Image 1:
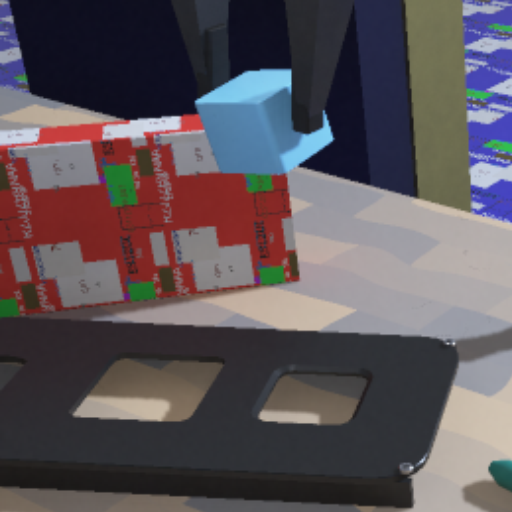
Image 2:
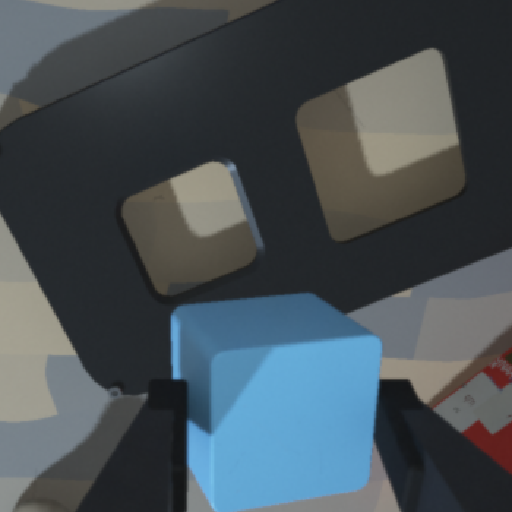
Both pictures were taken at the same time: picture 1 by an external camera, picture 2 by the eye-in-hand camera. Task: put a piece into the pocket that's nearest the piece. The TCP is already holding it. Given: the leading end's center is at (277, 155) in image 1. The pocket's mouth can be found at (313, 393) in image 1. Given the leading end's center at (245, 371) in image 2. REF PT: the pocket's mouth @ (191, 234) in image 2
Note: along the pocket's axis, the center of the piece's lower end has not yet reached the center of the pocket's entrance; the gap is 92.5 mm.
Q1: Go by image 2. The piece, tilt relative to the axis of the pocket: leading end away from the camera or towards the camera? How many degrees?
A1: away, 1 deg
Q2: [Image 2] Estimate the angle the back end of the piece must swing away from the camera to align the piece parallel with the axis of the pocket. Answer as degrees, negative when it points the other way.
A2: 1
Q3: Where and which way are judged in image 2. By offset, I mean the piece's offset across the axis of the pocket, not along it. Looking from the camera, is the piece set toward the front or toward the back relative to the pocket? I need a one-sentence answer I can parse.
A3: It is set toward the front.
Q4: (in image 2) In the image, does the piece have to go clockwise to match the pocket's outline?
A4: No.
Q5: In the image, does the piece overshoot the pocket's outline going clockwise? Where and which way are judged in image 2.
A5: Yes.
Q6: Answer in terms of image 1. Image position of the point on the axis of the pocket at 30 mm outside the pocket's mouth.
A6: (304, 321)
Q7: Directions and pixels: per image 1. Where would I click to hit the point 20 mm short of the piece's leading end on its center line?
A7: (257, 97)
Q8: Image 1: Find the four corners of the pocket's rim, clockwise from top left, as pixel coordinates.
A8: (281, 366), (370, 371), (348, 422), (253, 417)
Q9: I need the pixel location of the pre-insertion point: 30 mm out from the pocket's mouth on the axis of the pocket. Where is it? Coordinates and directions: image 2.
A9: (202, 267)
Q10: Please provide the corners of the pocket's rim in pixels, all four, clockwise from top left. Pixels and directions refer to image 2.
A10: (115, 203), (224, 156), (262, 262), (161, 304)
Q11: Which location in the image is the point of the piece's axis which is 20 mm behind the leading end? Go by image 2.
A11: (286, 416)
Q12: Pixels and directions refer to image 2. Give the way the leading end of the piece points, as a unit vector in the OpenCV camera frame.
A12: [-0.27, -0.40, 0.88]
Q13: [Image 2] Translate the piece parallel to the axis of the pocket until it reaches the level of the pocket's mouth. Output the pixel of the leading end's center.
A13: (195, 228)
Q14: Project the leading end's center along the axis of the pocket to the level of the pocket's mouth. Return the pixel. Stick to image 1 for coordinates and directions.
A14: (308, 394)
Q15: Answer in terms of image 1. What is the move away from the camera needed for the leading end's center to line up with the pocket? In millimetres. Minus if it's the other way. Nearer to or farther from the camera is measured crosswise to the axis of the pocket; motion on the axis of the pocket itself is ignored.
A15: 0.4
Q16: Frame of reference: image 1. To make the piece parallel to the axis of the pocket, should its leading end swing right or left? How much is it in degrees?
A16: left, 11 deg
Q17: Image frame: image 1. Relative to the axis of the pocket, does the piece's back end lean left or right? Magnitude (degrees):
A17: left, 11 deg
